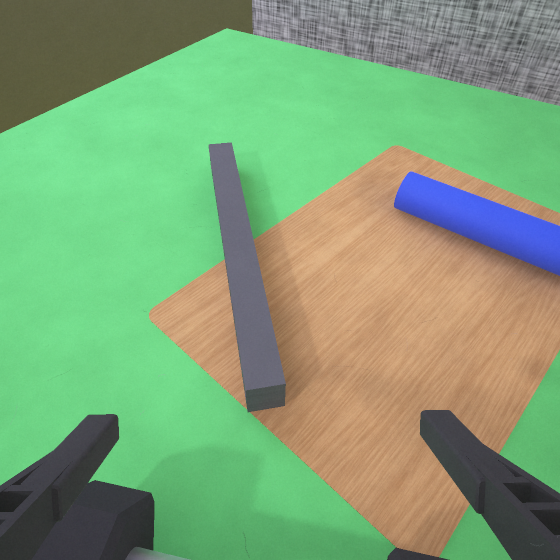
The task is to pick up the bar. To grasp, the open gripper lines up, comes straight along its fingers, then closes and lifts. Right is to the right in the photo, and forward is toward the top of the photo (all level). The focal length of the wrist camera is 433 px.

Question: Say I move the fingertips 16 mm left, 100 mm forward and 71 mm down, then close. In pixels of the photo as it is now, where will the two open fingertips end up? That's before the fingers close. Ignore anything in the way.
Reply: (165, 316) and (327, 315)

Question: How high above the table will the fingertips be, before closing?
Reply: 27 mm

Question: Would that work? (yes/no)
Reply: yes
